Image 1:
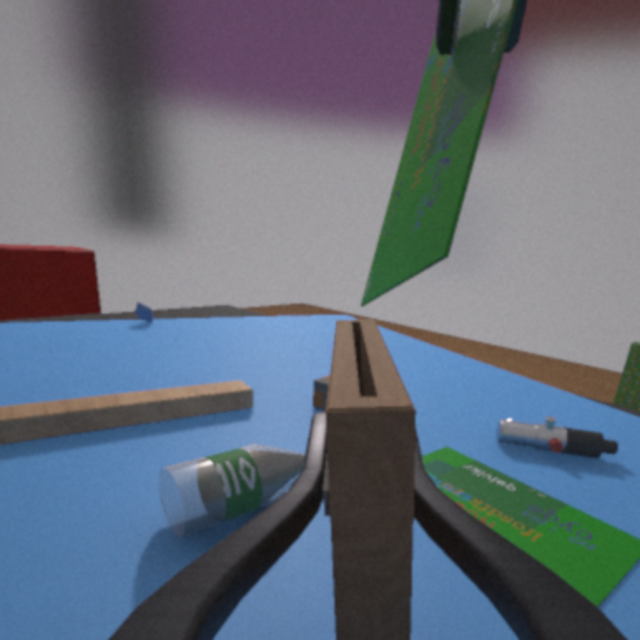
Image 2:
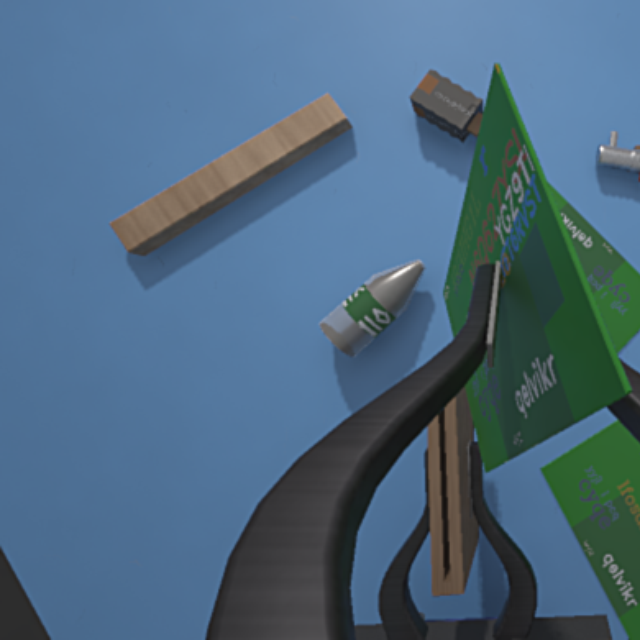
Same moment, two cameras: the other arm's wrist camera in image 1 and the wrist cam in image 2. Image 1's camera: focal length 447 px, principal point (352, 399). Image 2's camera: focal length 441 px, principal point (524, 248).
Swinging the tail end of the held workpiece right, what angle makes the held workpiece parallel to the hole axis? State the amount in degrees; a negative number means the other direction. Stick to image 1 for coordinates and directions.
-15
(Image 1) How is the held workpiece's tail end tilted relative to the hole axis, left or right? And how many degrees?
15 degrees right
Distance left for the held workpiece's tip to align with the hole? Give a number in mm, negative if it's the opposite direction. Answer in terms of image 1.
6.2
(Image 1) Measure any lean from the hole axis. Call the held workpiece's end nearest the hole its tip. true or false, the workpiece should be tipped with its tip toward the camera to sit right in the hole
false
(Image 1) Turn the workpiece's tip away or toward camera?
away
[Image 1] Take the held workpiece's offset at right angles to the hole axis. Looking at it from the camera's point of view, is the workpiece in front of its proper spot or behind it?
behind
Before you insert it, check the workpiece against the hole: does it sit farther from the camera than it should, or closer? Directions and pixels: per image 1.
Farther
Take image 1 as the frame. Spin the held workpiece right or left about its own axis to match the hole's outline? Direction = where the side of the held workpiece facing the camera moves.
left
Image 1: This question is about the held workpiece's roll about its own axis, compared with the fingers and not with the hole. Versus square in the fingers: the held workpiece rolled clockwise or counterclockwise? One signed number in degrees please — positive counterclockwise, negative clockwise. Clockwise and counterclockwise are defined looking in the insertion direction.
18
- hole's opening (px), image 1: (360, 345)
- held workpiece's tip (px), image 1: (392, 288)
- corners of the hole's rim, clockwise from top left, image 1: (351, 321), (360, 321), (377, 395), (359, 395)
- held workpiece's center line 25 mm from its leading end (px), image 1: (421, 180)
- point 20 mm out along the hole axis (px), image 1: (357, 215)
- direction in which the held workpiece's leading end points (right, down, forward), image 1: [-0.26, 0.96, -0.01]
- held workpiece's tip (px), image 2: (463, 374)
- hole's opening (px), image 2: (443, 476)
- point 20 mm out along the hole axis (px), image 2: (428, 499)
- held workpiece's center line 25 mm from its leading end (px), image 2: (477, 346)
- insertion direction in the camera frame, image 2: [0.02, 0.21, 0.98]
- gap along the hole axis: 6.9 mm
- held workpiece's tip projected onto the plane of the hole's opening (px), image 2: (466, 373)
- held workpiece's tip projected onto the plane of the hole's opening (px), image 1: (392, 319)
